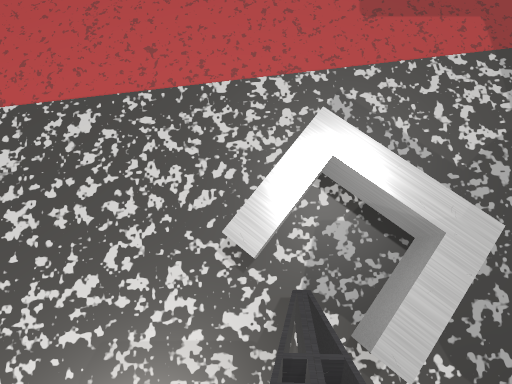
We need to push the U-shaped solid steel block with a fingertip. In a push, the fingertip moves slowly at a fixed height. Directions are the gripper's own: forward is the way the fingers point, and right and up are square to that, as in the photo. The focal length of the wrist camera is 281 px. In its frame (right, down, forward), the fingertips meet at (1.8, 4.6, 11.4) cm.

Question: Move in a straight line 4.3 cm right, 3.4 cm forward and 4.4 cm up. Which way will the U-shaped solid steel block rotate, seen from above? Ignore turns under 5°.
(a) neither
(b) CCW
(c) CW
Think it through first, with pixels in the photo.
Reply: The push goes from (300, 304) to (392, 175).
In the photo, it goes mostly up.
The center of mass is at (362, 218).
The push's line passes through the center of mass.
Pushing up, through the center of mass, slides it with almost no turn.
Answer: a

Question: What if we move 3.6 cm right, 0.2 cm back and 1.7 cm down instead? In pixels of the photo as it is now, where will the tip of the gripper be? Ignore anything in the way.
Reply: (384, 340)

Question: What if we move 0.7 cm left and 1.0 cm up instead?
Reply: (284, 285)
